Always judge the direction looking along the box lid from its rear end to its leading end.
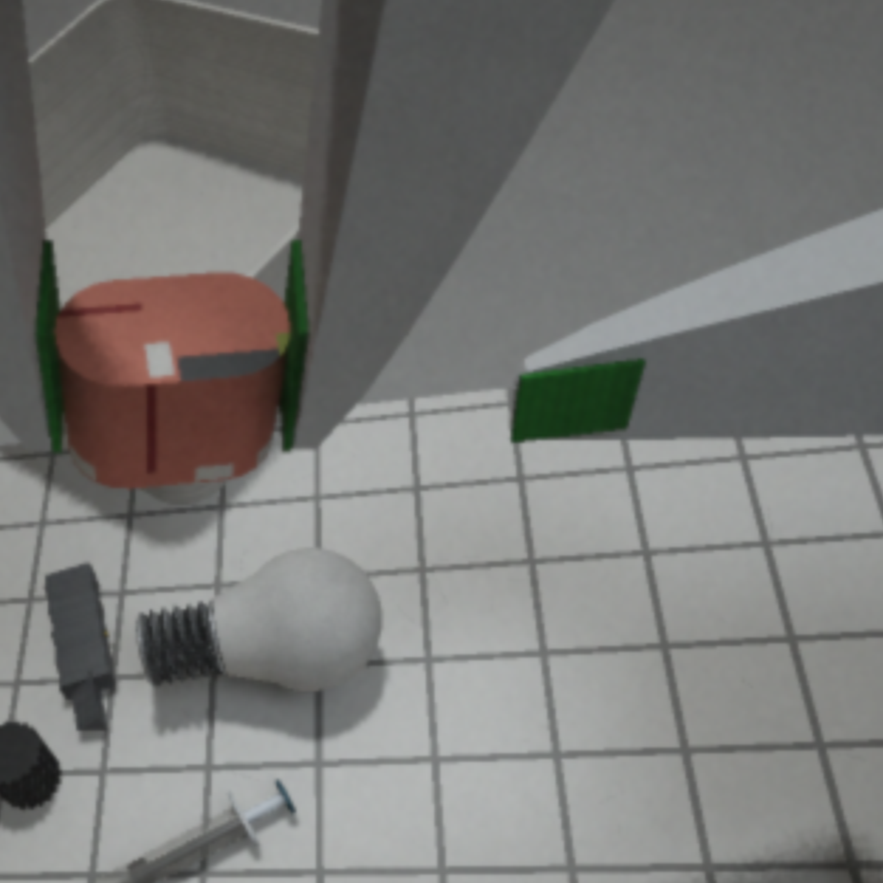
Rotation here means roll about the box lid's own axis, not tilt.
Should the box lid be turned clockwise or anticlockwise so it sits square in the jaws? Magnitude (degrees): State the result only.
Clockwise, 7.0 deg

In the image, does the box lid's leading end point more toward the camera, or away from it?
Away
